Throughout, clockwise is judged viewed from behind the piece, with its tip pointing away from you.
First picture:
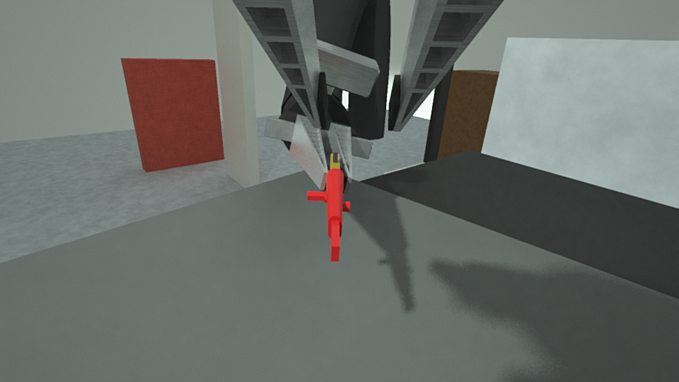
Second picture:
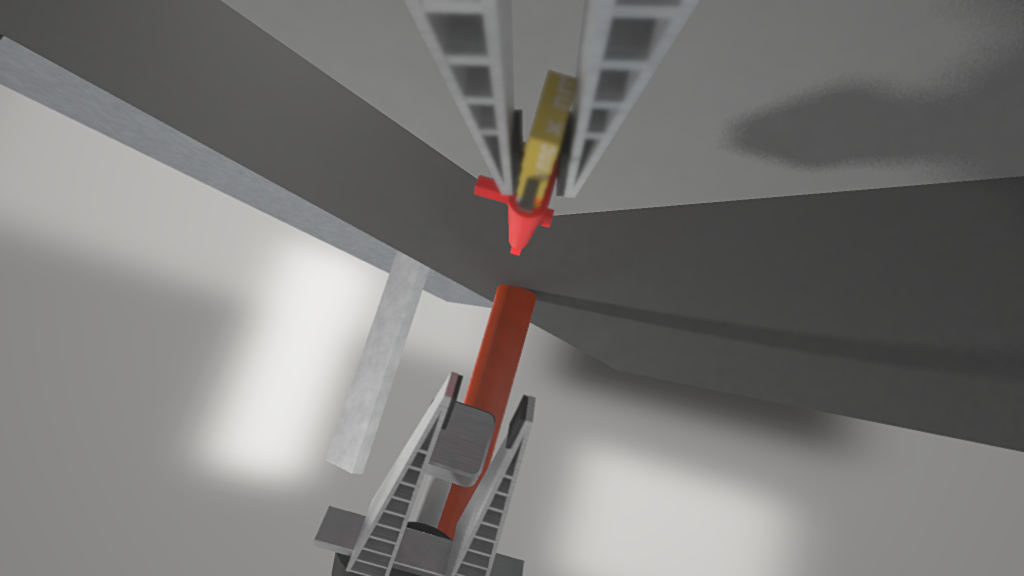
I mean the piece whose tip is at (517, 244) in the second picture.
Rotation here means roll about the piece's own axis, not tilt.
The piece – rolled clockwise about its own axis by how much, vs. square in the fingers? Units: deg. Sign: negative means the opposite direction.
13
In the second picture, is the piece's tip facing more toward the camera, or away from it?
Away
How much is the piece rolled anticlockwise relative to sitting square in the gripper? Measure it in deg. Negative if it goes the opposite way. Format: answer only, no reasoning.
-13
